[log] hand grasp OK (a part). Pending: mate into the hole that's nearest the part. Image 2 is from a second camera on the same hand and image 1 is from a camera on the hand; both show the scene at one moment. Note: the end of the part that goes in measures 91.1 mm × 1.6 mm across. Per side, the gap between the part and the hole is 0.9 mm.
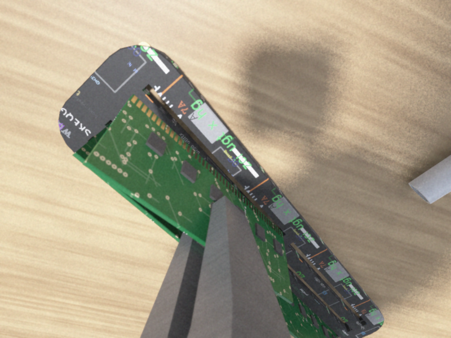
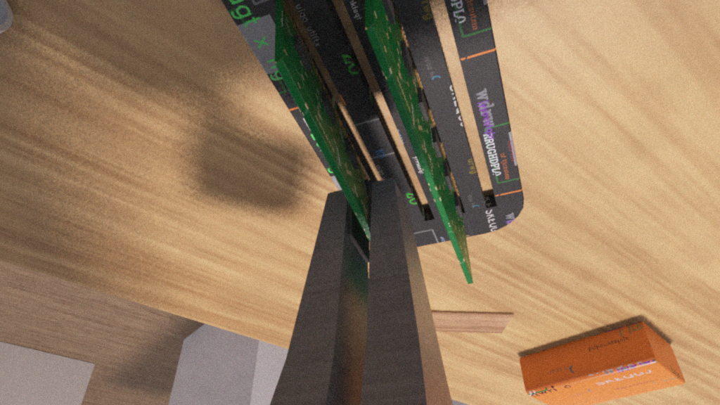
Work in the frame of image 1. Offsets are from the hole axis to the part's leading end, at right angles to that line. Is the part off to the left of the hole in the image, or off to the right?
It's off to the left.
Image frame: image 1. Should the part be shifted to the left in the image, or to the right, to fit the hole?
It should be shifted to the right.
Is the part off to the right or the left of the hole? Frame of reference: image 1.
It's off to the left.
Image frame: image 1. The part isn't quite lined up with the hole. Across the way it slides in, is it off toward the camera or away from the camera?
toward
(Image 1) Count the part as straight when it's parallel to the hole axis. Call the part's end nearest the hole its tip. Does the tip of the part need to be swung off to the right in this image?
No.
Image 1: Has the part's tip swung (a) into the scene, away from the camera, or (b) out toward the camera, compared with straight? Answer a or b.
b
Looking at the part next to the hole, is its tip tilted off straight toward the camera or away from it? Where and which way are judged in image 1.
Its tip is tilted off toward the camera.
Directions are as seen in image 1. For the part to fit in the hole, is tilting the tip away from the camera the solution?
Yes
